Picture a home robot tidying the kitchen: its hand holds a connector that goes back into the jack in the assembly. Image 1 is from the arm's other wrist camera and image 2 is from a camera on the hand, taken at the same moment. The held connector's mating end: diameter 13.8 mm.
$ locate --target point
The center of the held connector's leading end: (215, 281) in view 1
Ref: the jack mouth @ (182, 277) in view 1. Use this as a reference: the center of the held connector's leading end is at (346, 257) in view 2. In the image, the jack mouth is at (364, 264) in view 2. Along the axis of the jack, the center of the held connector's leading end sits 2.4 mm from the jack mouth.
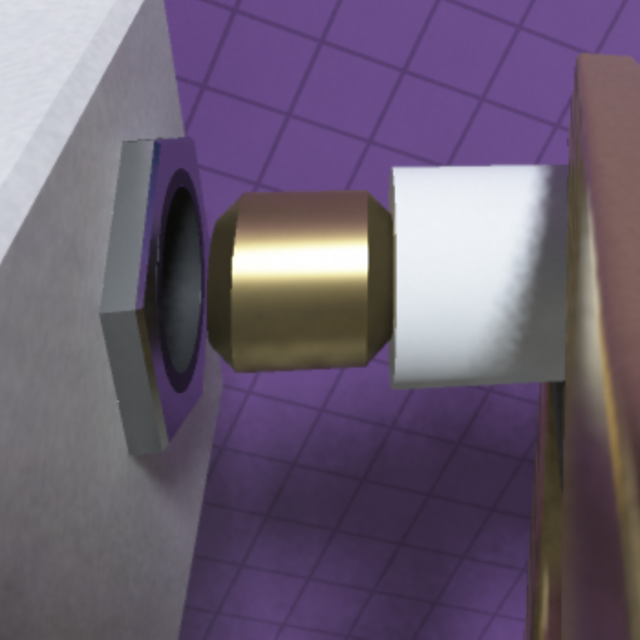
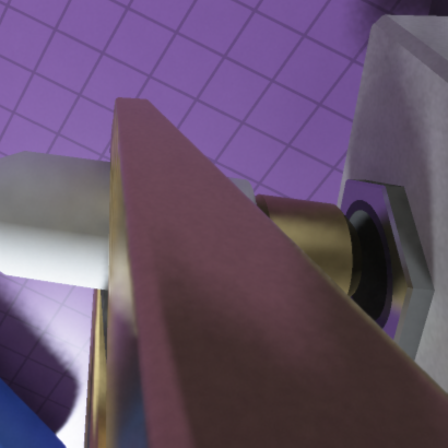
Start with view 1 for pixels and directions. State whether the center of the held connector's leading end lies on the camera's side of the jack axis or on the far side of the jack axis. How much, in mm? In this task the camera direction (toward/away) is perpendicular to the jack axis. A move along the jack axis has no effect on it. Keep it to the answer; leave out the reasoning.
far side, 1 mm
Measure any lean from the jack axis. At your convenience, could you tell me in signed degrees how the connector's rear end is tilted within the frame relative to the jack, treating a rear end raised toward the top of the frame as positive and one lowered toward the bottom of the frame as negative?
-4°
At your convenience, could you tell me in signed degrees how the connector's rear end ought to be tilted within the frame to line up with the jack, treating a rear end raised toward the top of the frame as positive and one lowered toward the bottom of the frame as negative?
+4°
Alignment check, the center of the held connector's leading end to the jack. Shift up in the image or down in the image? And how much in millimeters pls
up, 1 mm
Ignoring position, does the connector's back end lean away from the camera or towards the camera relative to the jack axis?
away
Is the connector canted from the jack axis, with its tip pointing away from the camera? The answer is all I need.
no
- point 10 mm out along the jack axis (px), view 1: (310, 264)
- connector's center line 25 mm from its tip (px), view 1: (523, 270)
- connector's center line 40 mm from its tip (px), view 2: (56, 216)
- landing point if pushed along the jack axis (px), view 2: (365, 259)
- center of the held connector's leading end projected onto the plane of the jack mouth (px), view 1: (184, 284)
